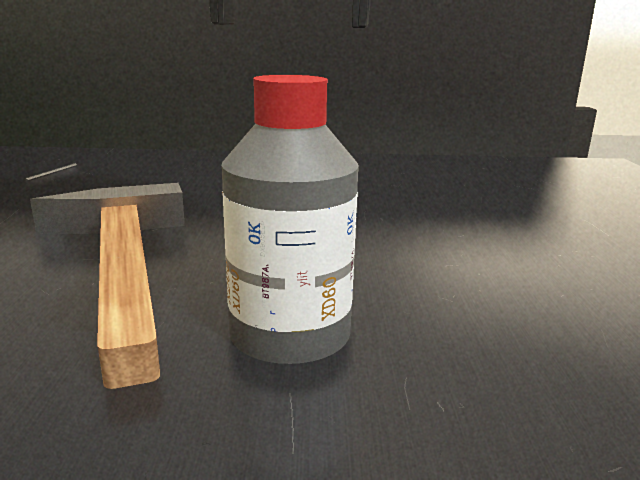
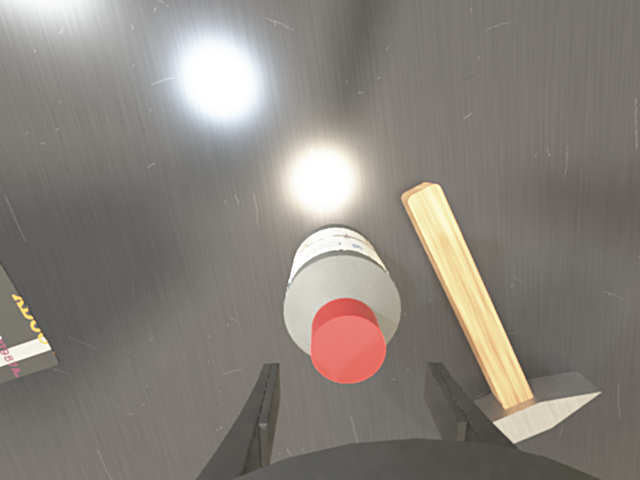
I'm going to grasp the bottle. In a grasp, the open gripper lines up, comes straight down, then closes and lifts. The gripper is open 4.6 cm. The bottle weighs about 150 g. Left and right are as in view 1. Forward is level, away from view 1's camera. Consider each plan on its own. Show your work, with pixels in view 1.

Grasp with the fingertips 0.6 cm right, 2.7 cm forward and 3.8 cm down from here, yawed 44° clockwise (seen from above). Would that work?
Open fingertips: [276, 110] and [340, 126]
Their height above the table: 9.1 cm
Way in: clear.
The fingers overlap it by 0.1 cm from their tips.
They meet a corner or a slope.
That's too steep for friction to hold.
Answer: No.

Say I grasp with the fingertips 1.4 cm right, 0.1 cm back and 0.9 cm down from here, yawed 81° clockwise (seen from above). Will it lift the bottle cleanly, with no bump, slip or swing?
Open fingertips: [326, 49] and [331, 57]
Their height above the table: 11.9 cm
Way in: clear.
Between the pads: nothing. They close 0.9 cm short of it.
Answer: No.

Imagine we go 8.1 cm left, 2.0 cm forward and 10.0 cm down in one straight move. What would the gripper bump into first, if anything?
Path of the gripper's tip: [290, 26] to [117, 250]
Height above the table: 12.8 cm to 2.9 cm
After 2.5 cm, a finger hits the bottle at [310, 82].
Answer: The bottle

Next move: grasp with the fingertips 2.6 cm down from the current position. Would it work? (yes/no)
Open fingertips: [232, 96] and [350, 101]
Their height above the table: 10.2 cm
Way in: clear.
The fingers overlap it by 0.7 cm from their tips.
Width at the pads: 2.7 cm
Once gripped, the pads press on it head-on.
Weight: about 150 g
Center of mass: [290, 234], 0.1 cm horizontally from the middle of where it's gripped
The pads can hold that.
Answer: yes

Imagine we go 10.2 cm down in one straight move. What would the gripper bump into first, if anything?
Path of the gripper's tip: [290, 26] to [290, 277]
Height above the table: 12.8 cm to 2.6 cm
After 4.7 cm, a finger hits the bottle at [233, 149].
Answer: The bottle
